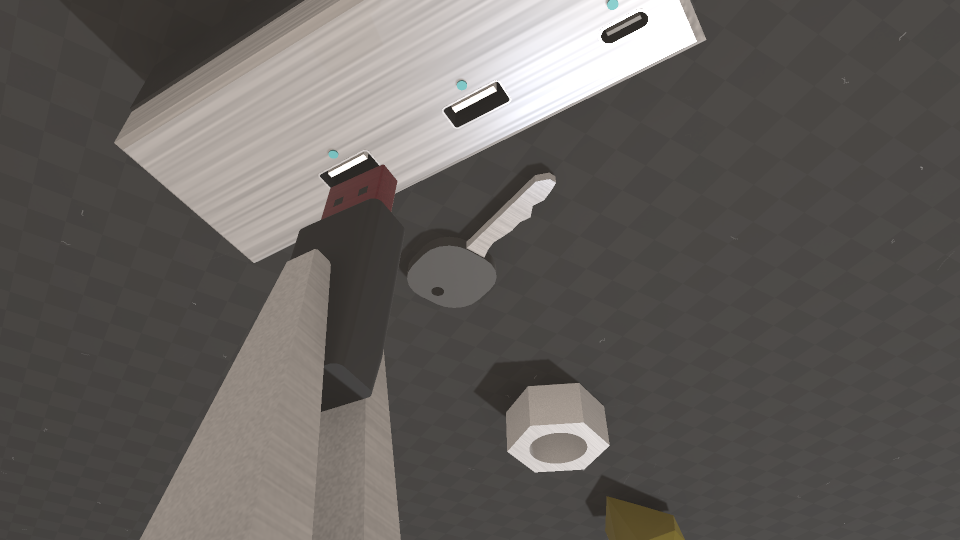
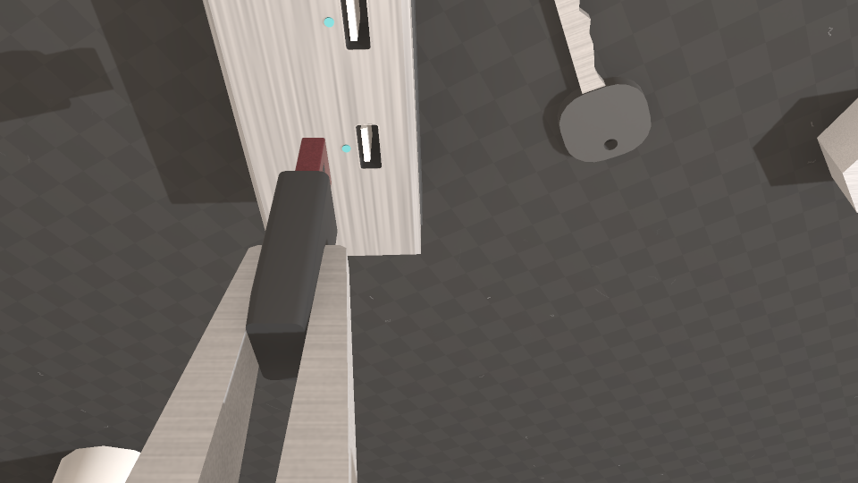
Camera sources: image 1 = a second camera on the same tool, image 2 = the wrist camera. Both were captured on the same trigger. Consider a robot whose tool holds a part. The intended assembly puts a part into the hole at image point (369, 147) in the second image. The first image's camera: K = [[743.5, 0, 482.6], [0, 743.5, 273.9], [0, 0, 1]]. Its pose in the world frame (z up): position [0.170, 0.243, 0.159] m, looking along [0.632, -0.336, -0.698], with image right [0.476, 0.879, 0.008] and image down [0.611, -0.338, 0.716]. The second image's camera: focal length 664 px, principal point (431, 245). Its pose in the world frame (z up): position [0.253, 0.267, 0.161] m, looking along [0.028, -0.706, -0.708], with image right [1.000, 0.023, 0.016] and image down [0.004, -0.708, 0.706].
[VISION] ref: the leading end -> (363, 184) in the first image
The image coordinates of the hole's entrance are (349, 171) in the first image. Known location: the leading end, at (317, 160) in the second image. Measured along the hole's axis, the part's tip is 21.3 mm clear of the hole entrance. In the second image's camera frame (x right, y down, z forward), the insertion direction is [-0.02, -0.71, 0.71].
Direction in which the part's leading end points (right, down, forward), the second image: [0.01, -0.74, 0.67]
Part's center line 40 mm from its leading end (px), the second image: (287, 326)
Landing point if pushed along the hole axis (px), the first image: (374, 116)

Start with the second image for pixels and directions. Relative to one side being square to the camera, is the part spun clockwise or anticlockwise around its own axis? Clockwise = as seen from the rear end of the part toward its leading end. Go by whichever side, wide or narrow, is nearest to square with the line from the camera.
Anticlockwise

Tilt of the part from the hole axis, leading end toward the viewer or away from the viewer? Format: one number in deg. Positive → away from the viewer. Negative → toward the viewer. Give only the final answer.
-3.4

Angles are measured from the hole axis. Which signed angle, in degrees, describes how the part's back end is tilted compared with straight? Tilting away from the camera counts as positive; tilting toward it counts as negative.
+3.4°
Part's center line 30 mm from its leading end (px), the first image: (331, 310)
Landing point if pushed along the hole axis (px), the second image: (327, 101)
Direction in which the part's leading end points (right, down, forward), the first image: [0.05, -0.72, 0.69]

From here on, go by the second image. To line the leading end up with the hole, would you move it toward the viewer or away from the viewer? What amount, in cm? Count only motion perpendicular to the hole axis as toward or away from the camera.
Away, 1.1 cm

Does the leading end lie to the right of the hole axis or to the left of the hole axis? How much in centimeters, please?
Left, 1.1 cm
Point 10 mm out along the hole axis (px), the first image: (343, 201)
